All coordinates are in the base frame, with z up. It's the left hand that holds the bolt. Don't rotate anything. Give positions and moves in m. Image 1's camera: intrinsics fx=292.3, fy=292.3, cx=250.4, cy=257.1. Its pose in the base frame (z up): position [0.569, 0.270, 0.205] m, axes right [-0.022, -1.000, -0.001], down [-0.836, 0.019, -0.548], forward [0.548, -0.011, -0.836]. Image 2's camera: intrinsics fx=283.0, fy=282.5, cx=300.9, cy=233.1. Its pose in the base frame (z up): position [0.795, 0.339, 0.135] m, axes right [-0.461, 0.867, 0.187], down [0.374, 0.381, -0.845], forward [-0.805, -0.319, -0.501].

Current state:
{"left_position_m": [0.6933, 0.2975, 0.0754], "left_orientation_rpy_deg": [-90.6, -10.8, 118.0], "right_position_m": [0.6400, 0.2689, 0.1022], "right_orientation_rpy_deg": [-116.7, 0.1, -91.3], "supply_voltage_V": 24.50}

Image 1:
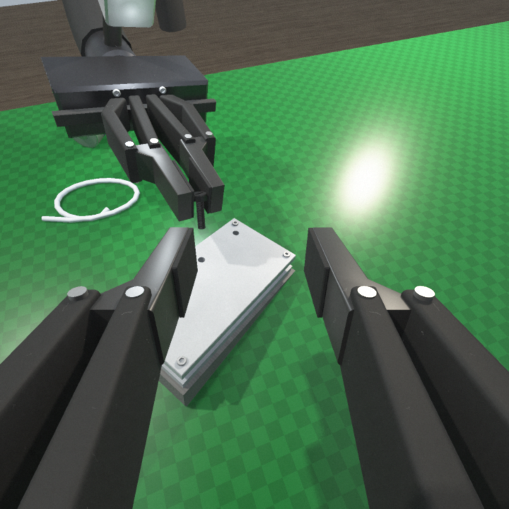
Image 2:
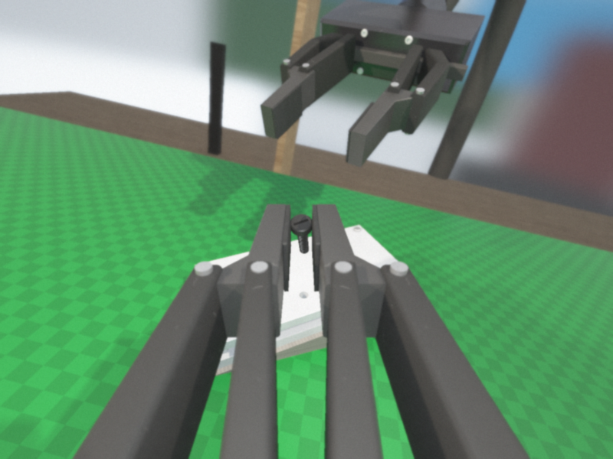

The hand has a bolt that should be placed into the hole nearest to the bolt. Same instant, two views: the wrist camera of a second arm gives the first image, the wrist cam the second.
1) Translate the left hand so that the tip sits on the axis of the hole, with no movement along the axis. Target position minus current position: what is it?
[0.0005, 0.0003, 0.0000]
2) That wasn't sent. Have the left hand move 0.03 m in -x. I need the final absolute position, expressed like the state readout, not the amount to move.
[0.6633, 0.2975, 0.0754]
